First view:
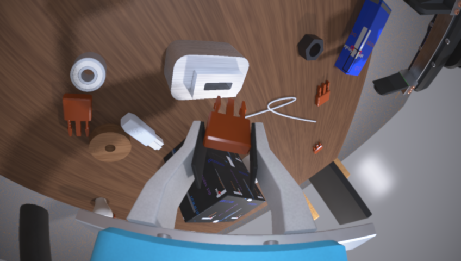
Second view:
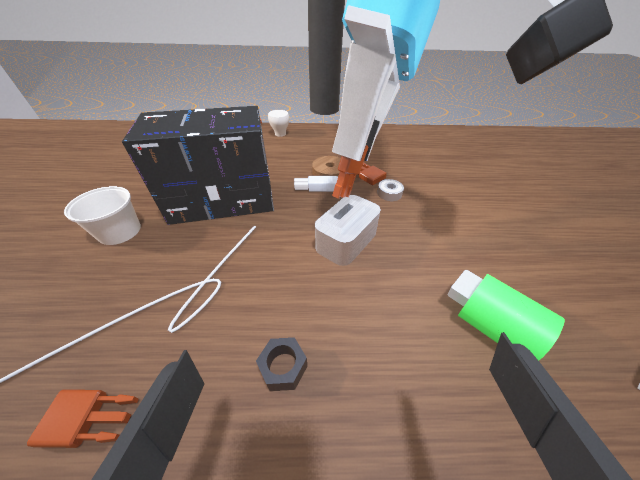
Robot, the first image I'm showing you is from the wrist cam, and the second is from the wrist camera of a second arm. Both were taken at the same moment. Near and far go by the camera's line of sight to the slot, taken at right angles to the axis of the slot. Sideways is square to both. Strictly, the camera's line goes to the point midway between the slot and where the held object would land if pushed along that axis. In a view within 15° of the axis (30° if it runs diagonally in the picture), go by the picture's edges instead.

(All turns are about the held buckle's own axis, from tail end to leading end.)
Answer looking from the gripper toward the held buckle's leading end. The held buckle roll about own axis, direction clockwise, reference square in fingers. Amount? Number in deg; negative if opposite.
+13.7
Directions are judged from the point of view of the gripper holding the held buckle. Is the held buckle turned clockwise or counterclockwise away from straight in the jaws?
clockwise
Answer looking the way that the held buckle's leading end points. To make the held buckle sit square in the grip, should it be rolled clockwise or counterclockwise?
counterclockwise
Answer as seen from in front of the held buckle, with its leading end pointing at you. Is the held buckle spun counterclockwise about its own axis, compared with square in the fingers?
yes
